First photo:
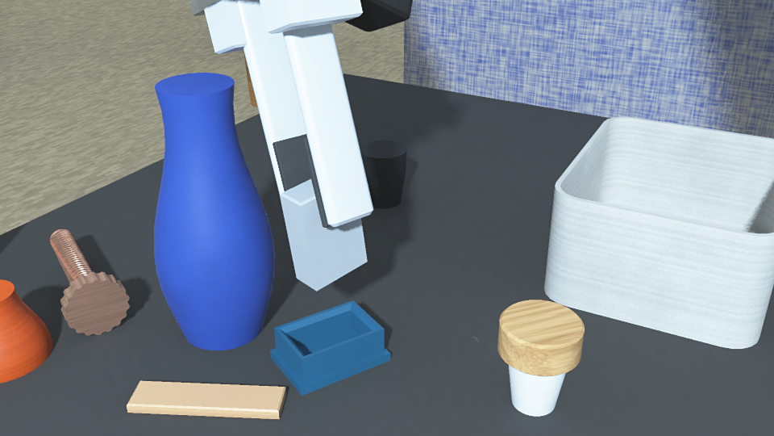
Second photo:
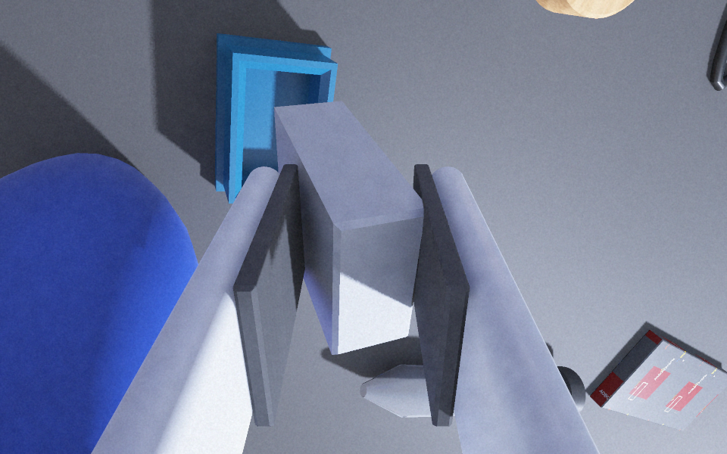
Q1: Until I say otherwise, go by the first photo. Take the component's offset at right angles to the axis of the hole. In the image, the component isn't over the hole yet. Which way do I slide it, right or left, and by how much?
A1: Left, 2.5 mm
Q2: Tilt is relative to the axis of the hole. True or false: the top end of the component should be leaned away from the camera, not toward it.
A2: True
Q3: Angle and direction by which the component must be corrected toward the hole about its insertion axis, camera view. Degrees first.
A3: 9° clockwise
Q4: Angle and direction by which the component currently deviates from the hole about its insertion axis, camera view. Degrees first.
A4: 9° counterclockwise
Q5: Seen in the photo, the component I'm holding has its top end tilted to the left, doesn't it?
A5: Yes
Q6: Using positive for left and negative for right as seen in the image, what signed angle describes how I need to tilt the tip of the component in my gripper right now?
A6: 6°
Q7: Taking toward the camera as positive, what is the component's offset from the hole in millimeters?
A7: -1.6 mm
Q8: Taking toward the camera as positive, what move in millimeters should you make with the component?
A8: 1.6 mm
